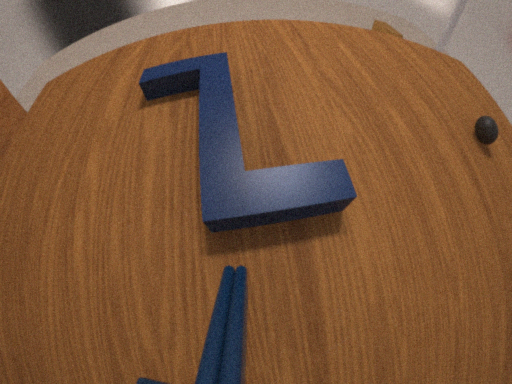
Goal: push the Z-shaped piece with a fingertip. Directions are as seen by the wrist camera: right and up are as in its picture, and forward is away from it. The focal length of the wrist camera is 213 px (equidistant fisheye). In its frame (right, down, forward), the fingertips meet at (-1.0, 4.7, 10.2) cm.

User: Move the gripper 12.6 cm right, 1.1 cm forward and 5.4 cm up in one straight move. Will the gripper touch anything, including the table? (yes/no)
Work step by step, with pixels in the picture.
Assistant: Path of the gripper's tip: (236, 283) to (426, 182)
Height above the table: 1.5 cm to 2.8 cm
Nothing is in the way.
Answer: no
